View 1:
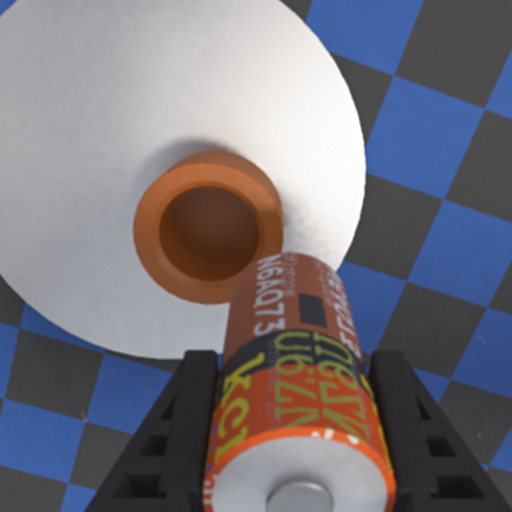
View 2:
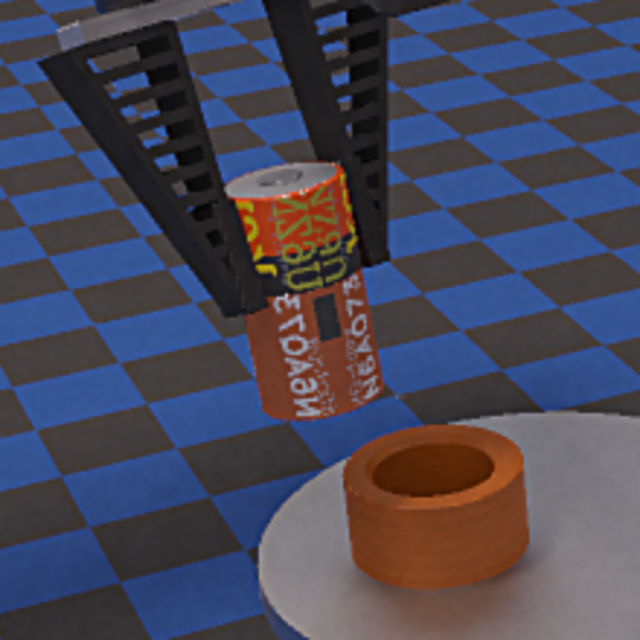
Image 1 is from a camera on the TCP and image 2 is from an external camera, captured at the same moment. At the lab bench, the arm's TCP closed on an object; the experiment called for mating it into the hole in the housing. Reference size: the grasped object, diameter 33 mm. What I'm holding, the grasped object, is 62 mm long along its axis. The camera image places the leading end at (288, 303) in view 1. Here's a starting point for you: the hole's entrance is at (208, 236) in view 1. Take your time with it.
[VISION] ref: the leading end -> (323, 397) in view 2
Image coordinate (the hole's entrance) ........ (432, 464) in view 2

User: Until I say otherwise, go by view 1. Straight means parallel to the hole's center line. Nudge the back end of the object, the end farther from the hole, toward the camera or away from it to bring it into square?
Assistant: Toward the camera
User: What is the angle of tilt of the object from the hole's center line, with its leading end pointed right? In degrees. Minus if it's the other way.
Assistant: -2
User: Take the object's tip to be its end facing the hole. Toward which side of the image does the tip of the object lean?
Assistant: Left
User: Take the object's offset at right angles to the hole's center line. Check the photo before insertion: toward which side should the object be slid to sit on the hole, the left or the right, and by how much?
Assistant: The left, 27.5 mm
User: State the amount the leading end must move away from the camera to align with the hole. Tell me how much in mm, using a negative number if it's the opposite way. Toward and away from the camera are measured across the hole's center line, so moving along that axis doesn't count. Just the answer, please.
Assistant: -6.3
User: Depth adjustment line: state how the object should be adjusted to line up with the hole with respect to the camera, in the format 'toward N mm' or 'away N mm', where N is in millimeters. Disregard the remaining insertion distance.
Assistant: toward 6.3 mm
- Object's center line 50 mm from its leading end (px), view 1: (296, 448)
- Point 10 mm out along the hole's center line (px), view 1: (203, 247)
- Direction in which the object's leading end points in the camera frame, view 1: [-0.01, -0.40, 0.92]
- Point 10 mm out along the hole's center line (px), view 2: (429, 431)
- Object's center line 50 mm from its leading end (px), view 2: (288, 220)
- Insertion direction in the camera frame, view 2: [0.07, 0.92, 0.39]
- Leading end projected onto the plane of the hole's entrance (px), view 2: (333, 486)
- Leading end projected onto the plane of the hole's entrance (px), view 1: (286, 267)
